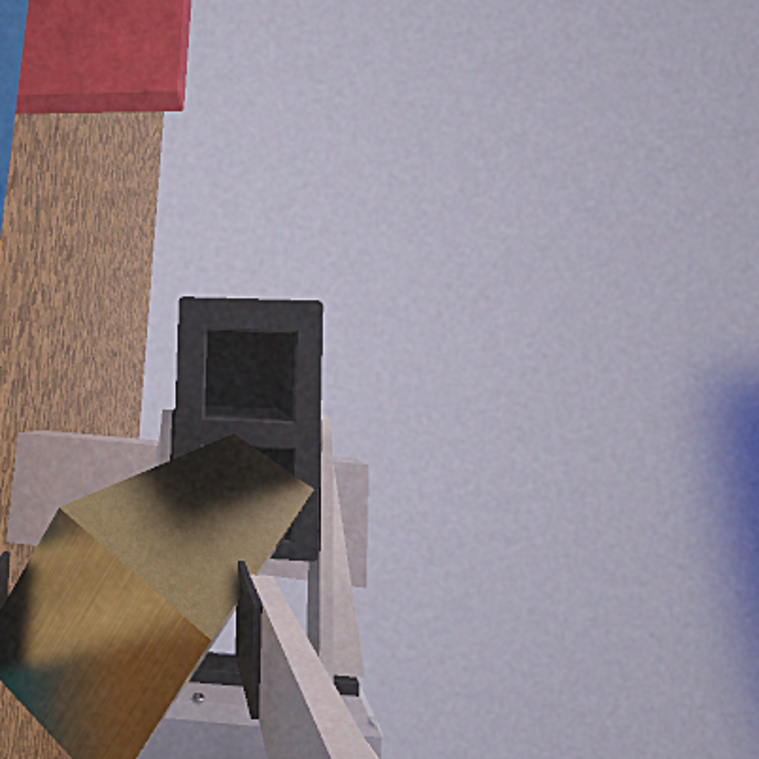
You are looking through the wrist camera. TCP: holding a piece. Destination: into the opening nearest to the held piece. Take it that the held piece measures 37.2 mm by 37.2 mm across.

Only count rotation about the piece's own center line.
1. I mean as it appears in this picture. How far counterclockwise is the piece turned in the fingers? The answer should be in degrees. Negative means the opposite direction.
-30
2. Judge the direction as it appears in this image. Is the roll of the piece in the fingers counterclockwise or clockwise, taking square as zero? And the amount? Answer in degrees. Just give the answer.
clockwise, 30 deg
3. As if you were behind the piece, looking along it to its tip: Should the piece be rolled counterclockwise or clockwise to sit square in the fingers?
counterclockwise
